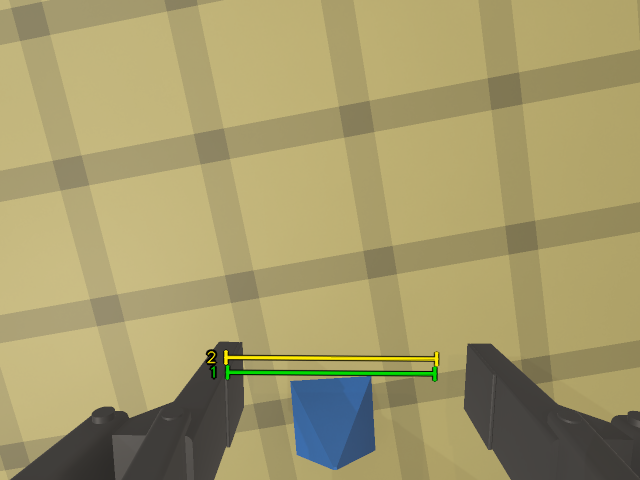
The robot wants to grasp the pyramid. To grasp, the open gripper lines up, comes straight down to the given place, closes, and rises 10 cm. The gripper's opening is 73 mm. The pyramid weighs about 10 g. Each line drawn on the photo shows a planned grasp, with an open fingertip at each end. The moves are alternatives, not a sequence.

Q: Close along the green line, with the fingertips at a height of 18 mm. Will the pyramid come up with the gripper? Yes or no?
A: No

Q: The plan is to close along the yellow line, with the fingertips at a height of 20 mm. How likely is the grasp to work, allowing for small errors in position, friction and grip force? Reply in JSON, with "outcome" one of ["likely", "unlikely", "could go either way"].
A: {"outcome": "unlikely"}
